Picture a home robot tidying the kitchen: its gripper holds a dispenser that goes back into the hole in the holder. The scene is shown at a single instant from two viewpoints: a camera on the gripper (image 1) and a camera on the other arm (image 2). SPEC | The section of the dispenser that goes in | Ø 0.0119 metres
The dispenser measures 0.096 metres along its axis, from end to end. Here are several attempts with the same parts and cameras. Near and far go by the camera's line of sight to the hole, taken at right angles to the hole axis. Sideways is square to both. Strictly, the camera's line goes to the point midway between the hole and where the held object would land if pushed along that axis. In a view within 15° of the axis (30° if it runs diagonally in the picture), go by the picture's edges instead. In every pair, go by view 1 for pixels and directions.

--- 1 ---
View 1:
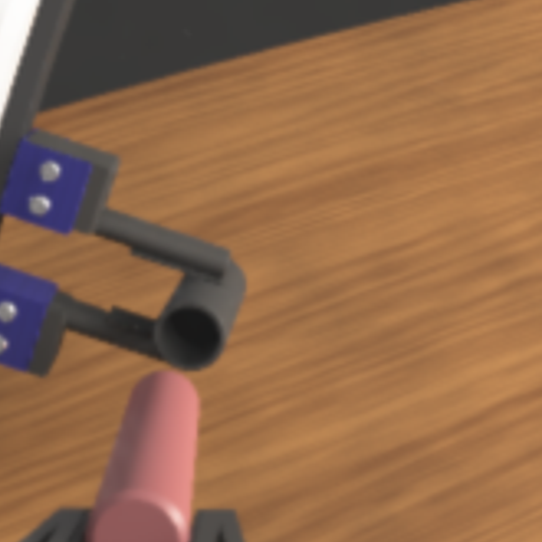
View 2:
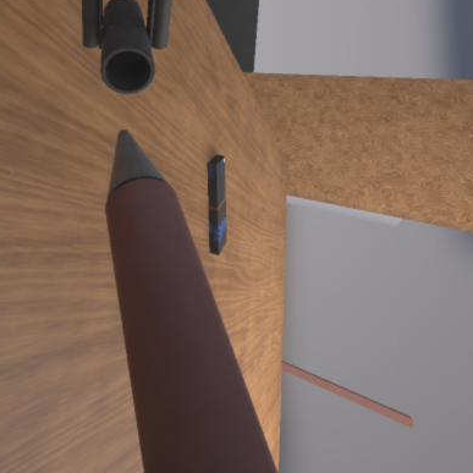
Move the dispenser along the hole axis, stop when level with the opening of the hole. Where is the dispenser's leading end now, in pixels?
[186, 346]
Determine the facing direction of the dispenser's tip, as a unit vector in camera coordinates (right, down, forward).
[-0.11, -0.19, 0.98]

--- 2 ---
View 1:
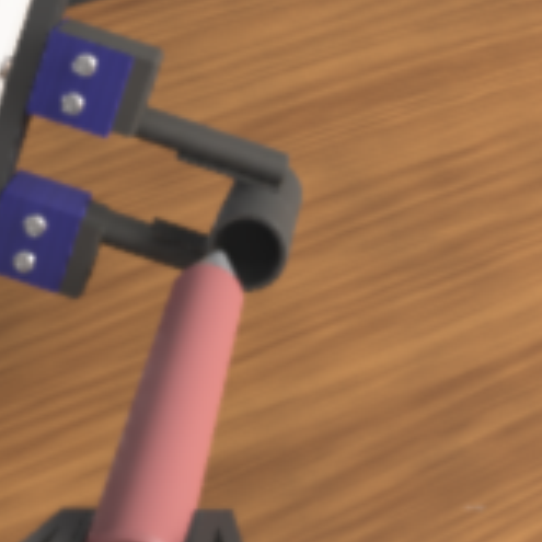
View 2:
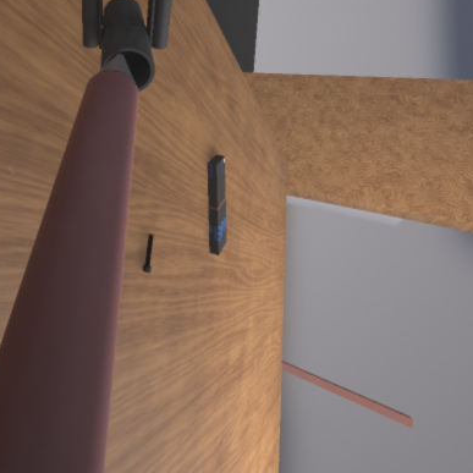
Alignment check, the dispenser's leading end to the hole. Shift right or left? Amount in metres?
Right, 0.0046 m
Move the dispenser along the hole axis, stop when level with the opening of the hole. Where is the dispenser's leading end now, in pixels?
[218, 255]
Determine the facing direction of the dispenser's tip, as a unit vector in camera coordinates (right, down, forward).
[0.01, -0.48, 0.88]
